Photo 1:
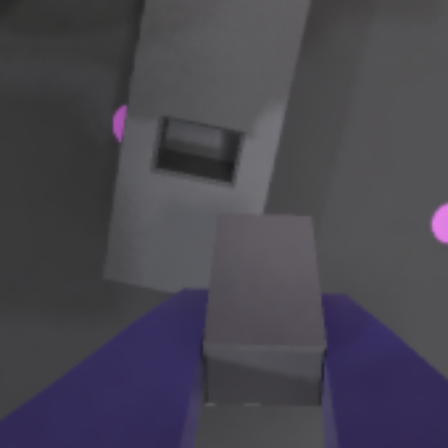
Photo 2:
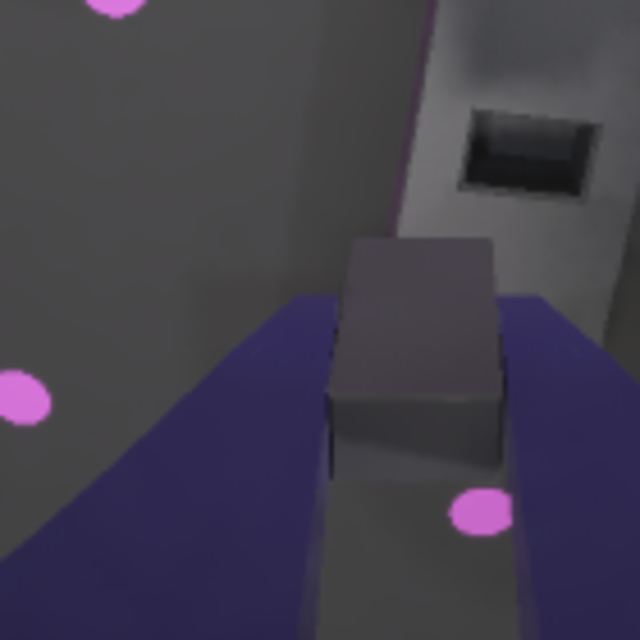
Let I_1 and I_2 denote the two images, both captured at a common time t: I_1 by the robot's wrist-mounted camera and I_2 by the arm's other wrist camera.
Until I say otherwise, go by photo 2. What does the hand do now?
Tilt the grasped rectangular peg's rear end 4° farther from the camera, pivoting on its tip. Twist it 9° clockwise, as seen from its rear end. Move the grasped rectangular peg 11.0 mm right and 2.7 mm farther from the camera. Then push it straight in.

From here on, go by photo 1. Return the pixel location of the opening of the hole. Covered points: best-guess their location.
(197, 152)

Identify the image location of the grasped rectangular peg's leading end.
(263, 239)

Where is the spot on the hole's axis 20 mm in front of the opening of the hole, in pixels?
(180, 201)

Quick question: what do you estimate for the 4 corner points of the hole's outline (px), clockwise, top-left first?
(162, 119), (241, 135), (231, 184), (154, 169)

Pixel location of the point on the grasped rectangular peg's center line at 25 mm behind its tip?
(263, 363)

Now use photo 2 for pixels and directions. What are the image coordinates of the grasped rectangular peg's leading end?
(423, 274)

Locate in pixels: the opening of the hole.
(529, 158)

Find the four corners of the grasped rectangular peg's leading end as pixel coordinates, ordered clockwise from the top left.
(354, 235), (492, 236), (491, 311), (355, 310)

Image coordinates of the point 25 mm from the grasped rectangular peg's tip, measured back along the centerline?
(415, 423)

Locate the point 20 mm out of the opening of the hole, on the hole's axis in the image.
(548, 244)

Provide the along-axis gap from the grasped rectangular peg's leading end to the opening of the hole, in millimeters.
27.8 mm

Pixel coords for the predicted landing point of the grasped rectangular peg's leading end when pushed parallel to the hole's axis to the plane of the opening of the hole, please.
(419, 148)

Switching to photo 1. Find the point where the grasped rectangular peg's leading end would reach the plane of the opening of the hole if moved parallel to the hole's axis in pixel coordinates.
(269, 163)
